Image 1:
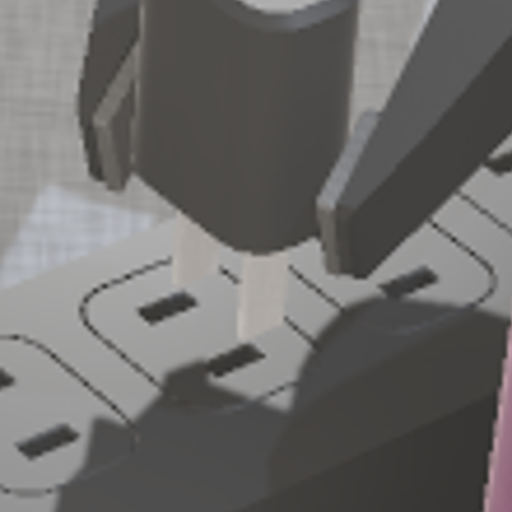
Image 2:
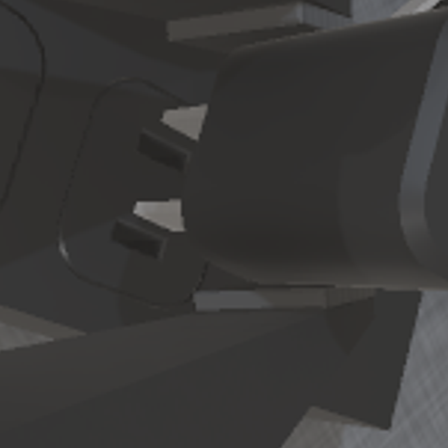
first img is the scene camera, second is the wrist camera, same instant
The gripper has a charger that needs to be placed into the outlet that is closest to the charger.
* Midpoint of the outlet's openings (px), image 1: [199, 333]
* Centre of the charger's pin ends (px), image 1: [226, 305]
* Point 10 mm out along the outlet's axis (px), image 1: [206, 270]
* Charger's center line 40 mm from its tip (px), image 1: [246, 47]
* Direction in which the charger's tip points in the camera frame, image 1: [0.01, 0.86, 0.51]
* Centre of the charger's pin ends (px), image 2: [167, 171]
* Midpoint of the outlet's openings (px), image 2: [151, 195]
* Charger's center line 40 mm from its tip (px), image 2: [387, 156]
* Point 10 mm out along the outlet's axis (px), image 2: [194, 192]
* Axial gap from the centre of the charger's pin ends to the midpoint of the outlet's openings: 5.4 mm
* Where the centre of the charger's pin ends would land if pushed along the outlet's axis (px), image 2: [145, 174]
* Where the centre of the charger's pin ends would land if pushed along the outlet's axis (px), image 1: [223, 338]
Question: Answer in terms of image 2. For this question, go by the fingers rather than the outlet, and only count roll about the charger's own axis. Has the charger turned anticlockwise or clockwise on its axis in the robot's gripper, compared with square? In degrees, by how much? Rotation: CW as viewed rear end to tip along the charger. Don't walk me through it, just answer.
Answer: Clockwise, 24.8 degrees
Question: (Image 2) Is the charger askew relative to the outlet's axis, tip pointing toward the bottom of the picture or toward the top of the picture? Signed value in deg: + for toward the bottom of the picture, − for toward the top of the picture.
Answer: -1.2
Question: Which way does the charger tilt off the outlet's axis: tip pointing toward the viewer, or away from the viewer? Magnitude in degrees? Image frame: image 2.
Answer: Toward, 1.7 degrees
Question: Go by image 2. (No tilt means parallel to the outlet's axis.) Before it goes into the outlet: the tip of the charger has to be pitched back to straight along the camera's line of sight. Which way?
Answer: Away from the lens
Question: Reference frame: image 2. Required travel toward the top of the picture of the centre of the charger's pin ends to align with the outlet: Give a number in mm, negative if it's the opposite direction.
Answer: -2.9
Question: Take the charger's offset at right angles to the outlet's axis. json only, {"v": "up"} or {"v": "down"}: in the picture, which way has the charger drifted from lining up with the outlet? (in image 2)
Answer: {"v": "up"}
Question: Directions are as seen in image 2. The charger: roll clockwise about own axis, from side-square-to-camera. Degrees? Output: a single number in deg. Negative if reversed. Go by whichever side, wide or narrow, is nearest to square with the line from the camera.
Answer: 27.0
